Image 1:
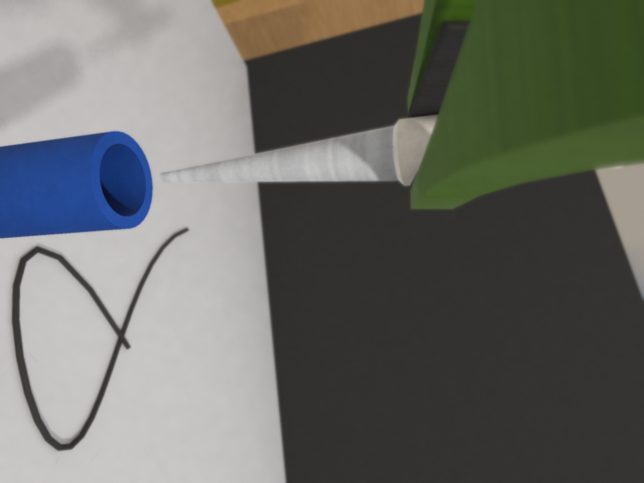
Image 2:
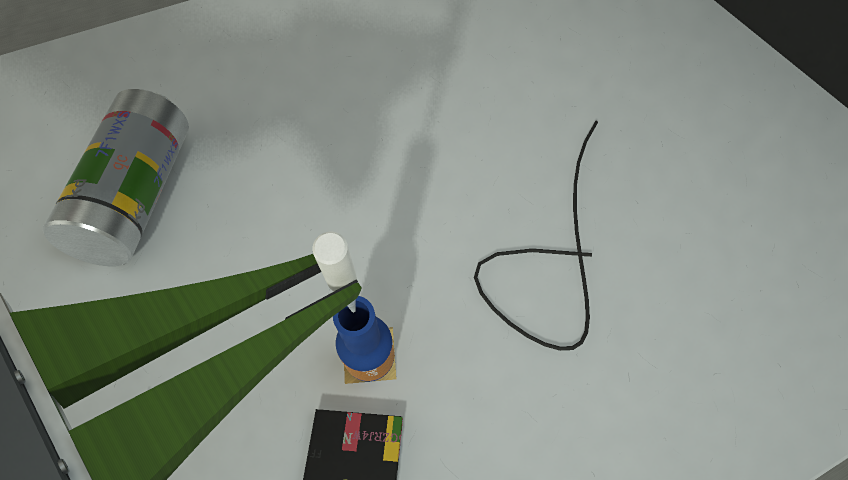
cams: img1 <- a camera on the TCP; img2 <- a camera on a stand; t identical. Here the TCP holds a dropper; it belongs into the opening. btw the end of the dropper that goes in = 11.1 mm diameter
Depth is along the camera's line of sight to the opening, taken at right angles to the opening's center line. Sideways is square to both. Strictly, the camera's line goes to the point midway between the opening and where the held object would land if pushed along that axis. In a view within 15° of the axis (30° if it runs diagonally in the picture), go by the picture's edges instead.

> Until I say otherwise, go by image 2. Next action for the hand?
It's lined up and straight, so slide it straight in.
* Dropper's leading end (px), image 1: (162, 177)
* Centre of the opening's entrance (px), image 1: (124, 180)
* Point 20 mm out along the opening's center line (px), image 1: (200, 172)
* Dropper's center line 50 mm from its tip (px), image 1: (375, 155)
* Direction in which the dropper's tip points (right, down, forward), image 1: [-0.95, 0.06, 0.29]
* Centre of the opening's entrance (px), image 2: (353, 315)
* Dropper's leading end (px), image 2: (353, 310)
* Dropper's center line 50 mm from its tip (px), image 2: (343, 282)
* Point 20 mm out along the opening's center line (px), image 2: (350, 306)
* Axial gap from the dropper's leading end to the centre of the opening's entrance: 9.7 mm
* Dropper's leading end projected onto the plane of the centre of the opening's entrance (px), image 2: (355, 314)
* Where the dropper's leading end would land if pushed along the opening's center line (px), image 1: (126, 181)
